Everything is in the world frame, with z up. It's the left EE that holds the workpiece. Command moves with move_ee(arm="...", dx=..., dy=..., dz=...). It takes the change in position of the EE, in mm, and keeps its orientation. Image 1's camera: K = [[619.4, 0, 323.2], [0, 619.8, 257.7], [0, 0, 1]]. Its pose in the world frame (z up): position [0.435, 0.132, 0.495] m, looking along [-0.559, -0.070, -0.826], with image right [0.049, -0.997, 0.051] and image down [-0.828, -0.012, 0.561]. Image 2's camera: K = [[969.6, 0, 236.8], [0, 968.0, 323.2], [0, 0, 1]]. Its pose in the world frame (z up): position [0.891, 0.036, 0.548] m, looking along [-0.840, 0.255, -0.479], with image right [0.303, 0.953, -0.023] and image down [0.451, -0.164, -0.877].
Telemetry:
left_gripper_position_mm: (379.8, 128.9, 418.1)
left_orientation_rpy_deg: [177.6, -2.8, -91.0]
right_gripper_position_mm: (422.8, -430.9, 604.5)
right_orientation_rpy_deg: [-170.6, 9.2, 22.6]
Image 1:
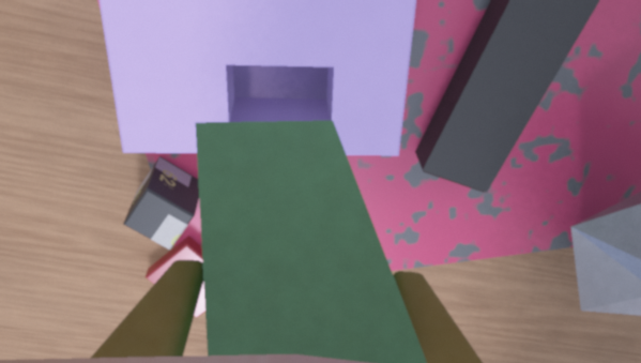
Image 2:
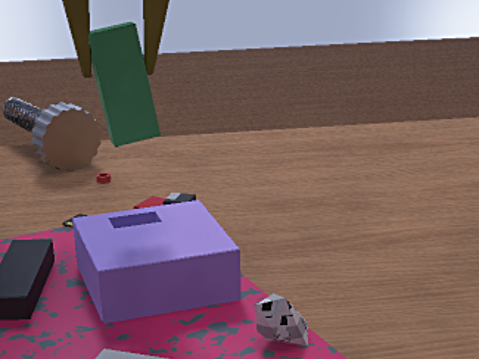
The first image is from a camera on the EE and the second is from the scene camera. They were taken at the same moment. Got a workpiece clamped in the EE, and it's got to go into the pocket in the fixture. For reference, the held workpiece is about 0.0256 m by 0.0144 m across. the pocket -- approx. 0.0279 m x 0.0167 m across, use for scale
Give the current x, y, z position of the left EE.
(379.8, 128.9, 418.1)
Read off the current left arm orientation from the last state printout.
[177.6, -2.8, -91.0]
